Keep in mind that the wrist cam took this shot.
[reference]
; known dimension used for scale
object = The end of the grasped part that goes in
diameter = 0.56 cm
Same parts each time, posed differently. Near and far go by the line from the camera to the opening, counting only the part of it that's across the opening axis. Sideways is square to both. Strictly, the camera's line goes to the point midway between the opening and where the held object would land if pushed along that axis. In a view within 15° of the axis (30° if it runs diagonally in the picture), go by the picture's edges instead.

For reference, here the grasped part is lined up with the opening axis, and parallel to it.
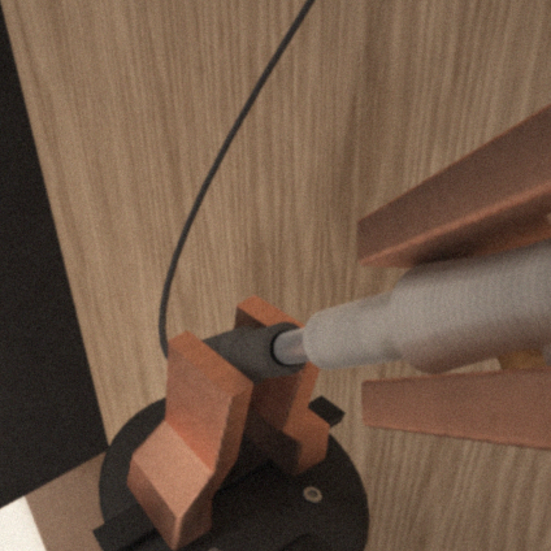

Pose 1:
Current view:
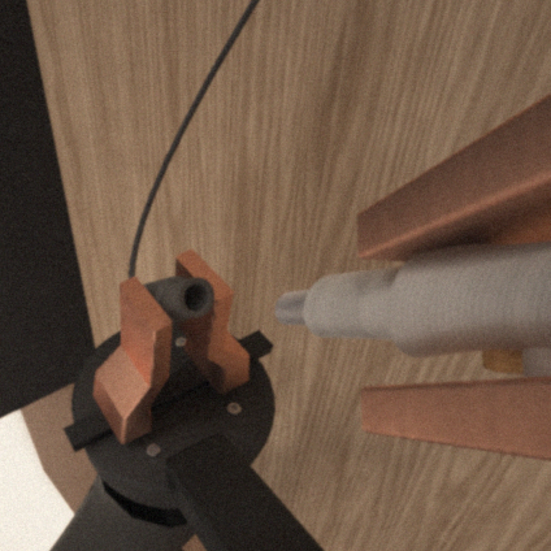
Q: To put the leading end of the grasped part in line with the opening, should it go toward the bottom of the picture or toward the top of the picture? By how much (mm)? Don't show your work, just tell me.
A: up, 3.6 mm
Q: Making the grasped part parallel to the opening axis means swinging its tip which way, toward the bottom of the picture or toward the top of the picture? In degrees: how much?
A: 0.0°
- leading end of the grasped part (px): (288, 308)

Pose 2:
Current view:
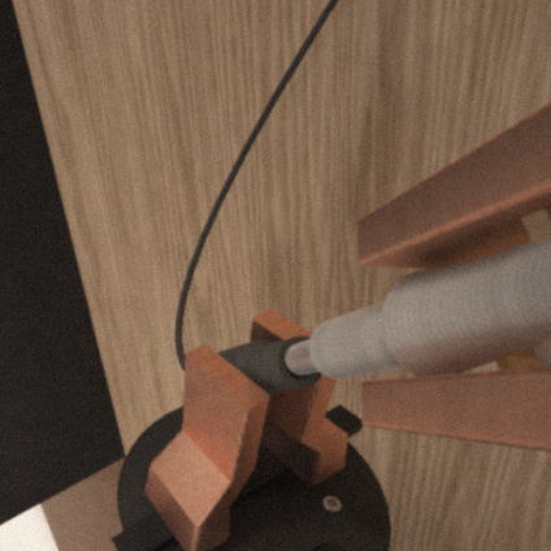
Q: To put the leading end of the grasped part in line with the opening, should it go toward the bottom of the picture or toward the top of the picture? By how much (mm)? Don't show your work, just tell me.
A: down, 0.5 mm
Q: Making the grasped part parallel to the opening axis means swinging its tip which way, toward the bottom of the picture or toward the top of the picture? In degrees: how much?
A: up, 2.6°
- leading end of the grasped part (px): (299, 359)

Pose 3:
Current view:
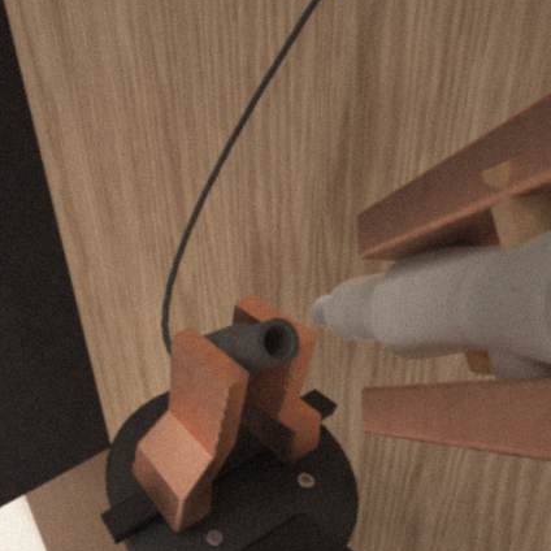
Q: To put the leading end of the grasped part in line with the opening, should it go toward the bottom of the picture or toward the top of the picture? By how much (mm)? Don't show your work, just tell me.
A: down, 3.1 mm
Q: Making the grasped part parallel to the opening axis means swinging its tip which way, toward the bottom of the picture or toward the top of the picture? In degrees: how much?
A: down, 7.0°
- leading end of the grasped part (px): (326, 311)

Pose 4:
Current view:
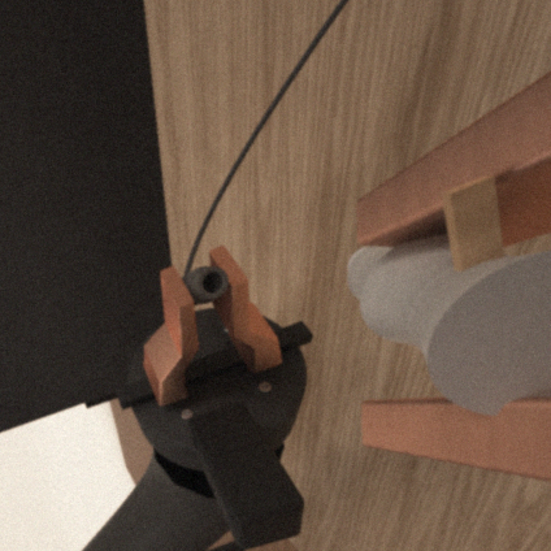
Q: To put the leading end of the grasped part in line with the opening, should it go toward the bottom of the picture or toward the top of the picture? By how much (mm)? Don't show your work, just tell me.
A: up, 4.1 mm
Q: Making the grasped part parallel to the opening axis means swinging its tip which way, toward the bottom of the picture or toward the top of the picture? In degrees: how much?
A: down, 9.9°
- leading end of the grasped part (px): (367, 263)

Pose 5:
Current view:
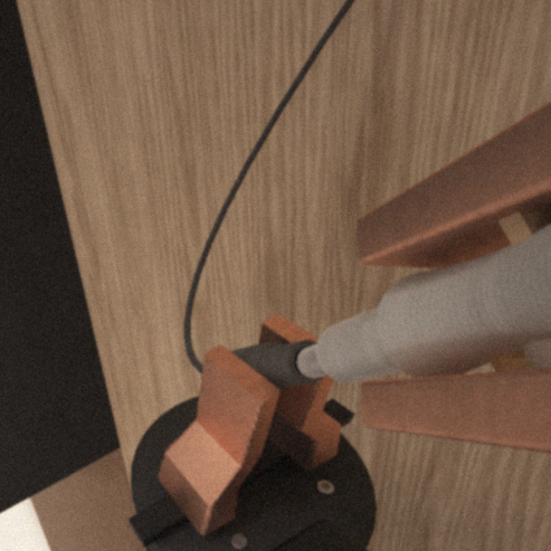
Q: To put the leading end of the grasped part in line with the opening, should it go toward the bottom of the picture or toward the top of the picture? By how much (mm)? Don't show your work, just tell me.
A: up, 0.2 mm
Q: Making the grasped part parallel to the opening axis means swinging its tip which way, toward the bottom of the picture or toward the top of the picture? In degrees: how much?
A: up, 5.5°
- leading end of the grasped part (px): (312, 362)

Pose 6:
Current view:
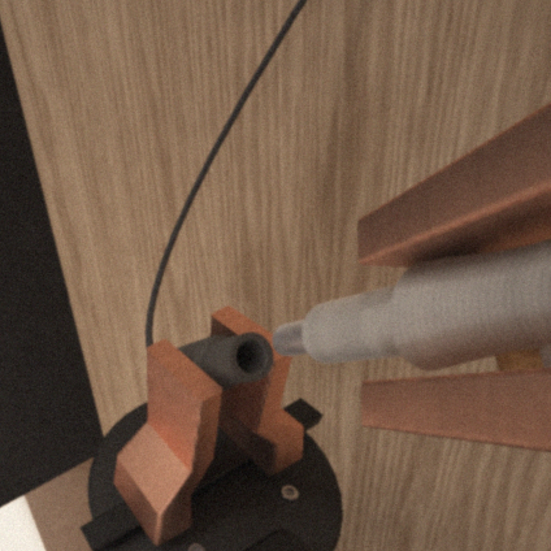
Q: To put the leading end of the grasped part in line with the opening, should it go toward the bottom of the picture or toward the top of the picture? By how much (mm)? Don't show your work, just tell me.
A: down, 1.6 mm
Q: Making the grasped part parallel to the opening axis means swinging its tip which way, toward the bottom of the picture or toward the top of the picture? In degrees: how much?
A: down, 2.7°
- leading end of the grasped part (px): (285, 340)

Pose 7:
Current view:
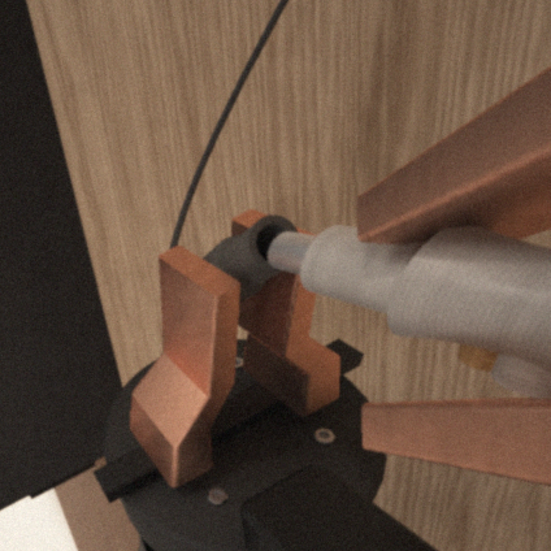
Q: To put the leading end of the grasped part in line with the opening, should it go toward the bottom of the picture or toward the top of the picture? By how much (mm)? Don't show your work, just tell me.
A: up, 1.5 mm
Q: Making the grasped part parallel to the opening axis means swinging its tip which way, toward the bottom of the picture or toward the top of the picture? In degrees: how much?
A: down, 33.3°
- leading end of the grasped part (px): (281, 249)
